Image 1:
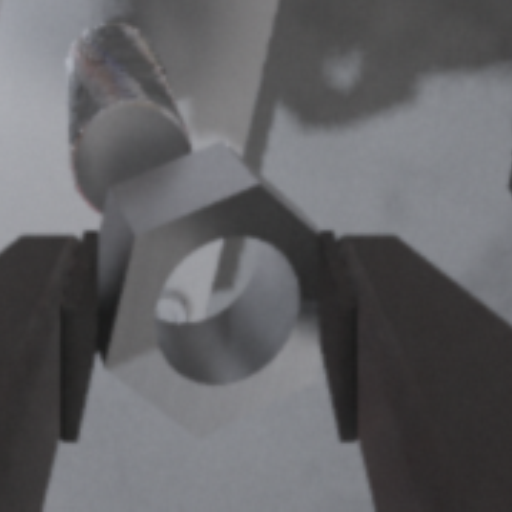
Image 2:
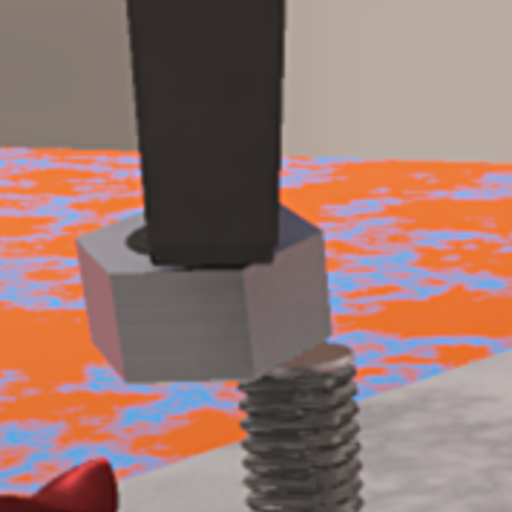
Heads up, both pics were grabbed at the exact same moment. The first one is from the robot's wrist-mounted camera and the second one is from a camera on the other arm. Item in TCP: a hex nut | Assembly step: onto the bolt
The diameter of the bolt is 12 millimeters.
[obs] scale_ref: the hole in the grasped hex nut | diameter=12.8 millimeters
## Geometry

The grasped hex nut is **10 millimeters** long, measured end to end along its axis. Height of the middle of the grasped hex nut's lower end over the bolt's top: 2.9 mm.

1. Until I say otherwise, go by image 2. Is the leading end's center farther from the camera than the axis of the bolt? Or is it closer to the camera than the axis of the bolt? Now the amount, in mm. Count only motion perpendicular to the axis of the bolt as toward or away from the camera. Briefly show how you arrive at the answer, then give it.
Image 2: leading end at (212, 341), bolt at (295, 353)
Image 1: leading end at (193, 255), bolt at (132, 163)
Let g be the gap along the axis, d the offset away from image 2's camera, and s the offset to the right in image 2
s ≈ -7.7 mm
In image 2 it looks 1.5 mm out along the axis: 0.98 g + 0.22 d + 0.01 s = 1.5
In image 1 it looks 3.6 mm across the axis (right is positive): -0.97 d + 0.25 s = 3.6
Solving: g = 2.9 mm, d = -5.7 mm
Final answer: Closer, 5.7 mm
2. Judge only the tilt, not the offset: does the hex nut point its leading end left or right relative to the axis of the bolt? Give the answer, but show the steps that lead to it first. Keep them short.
Leading end at (212, 341)
10 mm back along its center line: (199, 236)
If it were straight, that would be at (204, 232)
The difference has a component of 4.7 px left
At about 11.41 px/mm, that's 4.7 / 11.41 = 0.4 mm
Its back end leans asin(0.4 / 10) = 2° that way, so its leading end points right
Final answer: Right
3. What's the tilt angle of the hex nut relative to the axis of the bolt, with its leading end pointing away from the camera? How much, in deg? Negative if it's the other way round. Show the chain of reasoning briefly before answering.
If it were straight, the hex nut would be seen about 78° from end-on
It's seen about 68° from end-on
Its back end leans 78 - 68 = 10° closer to the camera, so its leading end points farther from the camera
Final answer: 10
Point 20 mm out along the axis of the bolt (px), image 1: (152, 253)
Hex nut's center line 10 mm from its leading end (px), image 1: (227, 310)
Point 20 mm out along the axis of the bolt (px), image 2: (283, 143)
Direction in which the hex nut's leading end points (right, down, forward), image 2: [0.03, 0.91, 0.41]
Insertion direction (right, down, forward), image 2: [0.02, 0.97, 0.25]
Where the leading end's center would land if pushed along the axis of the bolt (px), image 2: (214, 372)
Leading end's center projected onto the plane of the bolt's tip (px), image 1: (189, 242)
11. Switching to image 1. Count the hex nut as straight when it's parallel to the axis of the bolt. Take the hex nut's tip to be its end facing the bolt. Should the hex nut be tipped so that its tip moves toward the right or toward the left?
Its tip should move toward the right.
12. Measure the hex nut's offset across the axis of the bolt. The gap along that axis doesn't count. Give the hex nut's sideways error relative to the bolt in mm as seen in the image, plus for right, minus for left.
+3.3 mm
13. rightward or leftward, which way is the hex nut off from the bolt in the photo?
rightward
